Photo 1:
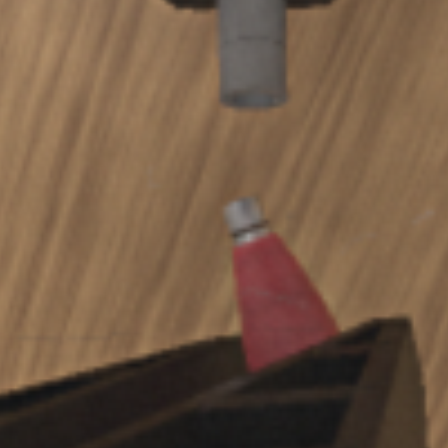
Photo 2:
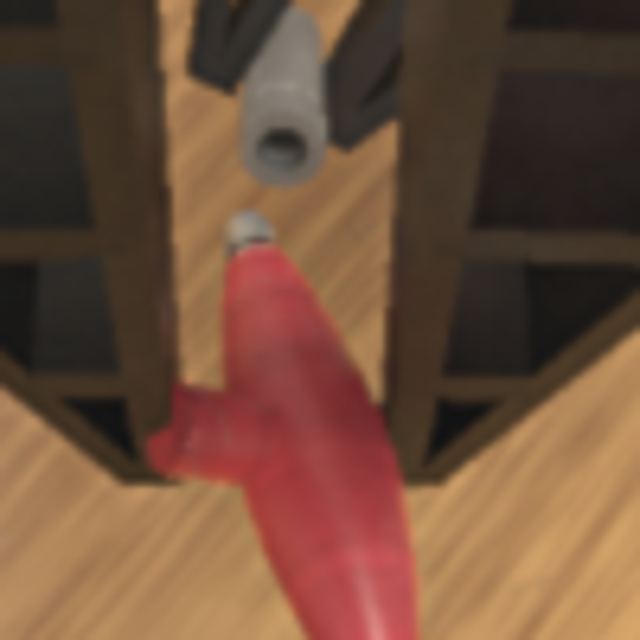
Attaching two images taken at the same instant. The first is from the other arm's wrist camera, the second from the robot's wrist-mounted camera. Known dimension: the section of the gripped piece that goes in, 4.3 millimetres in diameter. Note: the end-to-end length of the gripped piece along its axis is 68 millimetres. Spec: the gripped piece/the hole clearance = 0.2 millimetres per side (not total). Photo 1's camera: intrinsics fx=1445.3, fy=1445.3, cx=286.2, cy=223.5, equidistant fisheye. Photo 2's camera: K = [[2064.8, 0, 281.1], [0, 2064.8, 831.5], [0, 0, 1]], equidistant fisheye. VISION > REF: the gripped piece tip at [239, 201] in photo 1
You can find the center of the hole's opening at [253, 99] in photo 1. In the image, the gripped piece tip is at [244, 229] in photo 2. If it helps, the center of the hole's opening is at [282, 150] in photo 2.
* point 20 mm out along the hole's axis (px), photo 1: [256, 280]
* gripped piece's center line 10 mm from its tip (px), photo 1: [272, 288]
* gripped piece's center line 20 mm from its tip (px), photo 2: [299, 410]
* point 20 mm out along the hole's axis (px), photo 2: [281, 264]
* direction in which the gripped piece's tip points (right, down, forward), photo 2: [-0.22, -0.87, 0.44]
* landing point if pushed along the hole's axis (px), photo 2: [247, 171]
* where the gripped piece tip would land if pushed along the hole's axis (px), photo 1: [238, 109]
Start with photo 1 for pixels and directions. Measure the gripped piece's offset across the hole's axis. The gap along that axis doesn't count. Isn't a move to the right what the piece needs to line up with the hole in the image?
Yes
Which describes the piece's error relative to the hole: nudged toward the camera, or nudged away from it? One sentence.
It's nudged away from the camera.
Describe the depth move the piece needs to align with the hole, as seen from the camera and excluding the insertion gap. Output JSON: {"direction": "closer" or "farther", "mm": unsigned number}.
{"direction": "closer", "mm": 3.3}
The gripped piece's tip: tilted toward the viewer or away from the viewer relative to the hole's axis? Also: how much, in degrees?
9° toward
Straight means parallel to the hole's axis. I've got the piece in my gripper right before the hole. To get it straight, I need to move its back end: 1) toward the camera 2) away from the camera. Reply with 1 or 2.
1
